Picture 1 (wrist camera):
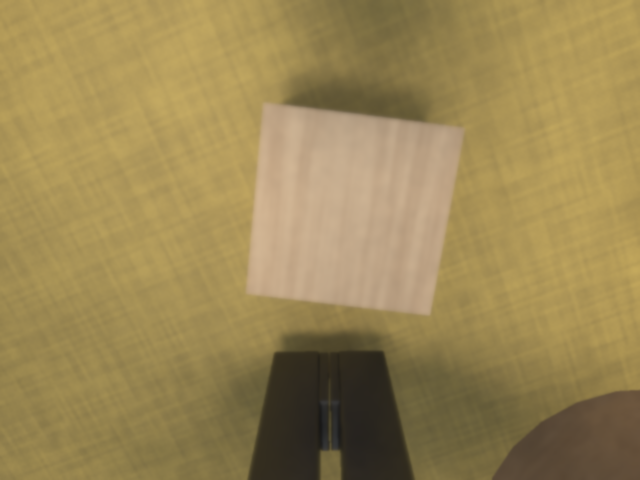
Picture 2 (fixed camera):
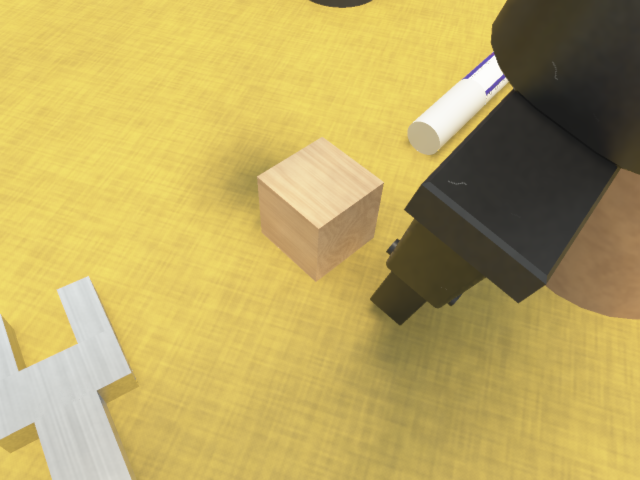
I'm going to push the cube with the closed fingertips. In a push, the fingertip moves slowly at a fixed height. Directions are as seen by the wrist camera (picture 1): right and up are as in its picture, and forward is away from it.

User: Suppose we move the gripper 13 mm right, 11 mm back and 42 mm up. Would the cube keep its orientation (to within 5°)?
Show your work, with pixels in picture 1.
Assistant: The push goes from [329, 375] to [396, 181].
In picture 1, it goes mostly up.
The center of mass is at [346, 198]. Projected to the push's height, it's at [345, 191].
The push's line passes right of the center of mass.
Pushing up, right of the center of mass, turns it counterclockwise.
Answer: No.
